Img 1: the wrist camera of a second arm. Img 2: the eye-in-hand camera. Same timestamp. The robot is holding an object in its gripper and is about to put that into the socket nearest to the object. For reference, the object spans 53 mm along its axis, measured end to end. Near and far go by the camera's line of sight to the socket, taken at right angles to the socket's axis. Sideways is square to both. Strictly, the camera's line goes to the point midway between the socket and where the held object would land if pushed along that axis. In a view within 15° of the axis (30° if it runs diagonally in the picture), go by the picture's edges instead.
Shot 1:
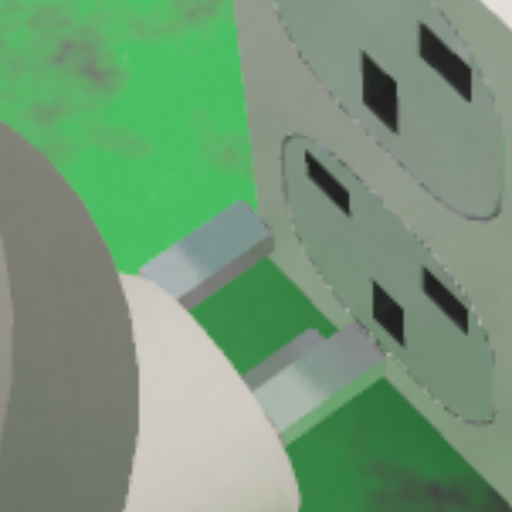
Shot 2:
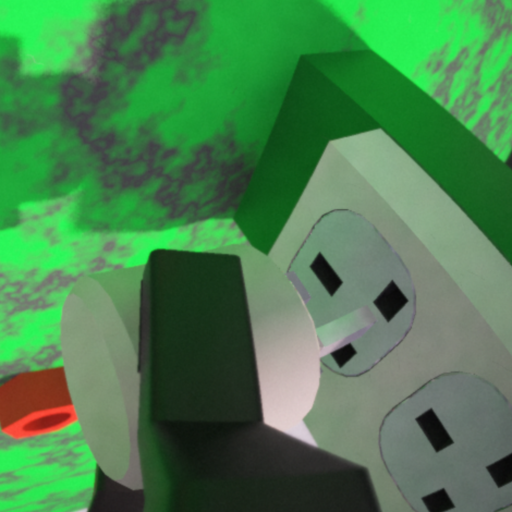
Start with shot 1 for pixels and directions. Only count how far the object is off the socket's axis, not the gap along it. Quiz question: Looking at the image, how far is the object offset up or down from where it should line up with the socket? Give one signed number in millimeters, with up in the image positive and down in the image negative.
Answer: +0.9 mm
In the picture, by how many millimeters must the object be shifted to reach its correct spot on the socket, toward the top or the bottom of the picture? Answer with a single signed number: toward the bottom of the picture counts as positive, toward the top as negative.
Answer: +0.9 mm
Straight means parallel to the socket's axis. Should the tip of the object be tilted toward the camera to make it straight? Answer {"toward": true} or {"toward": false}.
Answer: {"toward": false}
